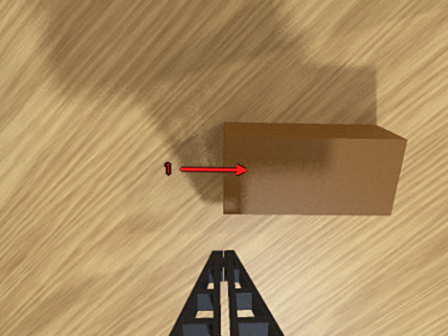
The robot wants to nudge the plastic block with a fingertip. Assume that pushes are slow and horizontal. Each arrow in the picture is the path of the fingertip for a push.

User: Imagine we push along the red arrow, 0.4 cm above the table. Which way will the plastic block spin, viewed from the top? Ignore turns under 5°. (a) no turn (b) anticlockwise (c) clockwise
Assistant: a
